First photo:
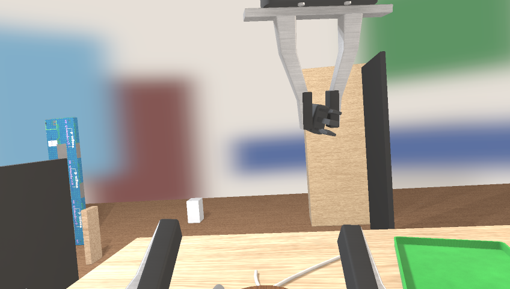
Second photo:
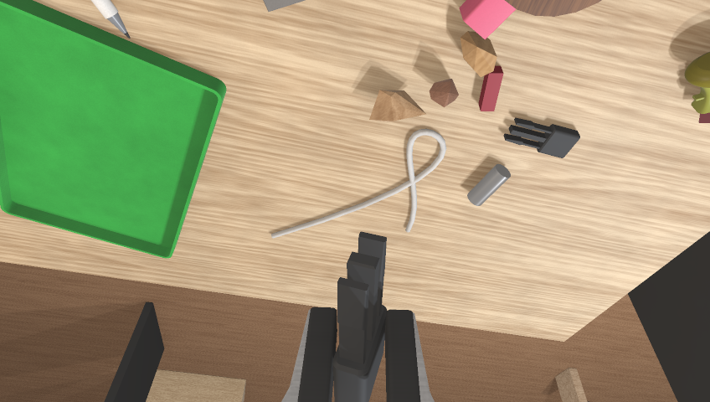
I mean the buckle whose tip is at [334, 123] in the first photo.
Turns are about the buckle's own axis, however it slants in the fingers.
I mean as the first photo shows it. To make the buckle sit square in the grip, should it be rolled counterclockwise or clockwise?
counterclockwise

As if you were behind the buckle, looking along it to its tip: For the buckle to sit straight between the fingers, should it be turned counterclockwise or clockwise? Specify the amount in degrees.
clockwise, 16°

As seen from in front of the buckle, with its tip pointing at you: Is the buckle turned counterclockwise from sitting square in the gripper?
no
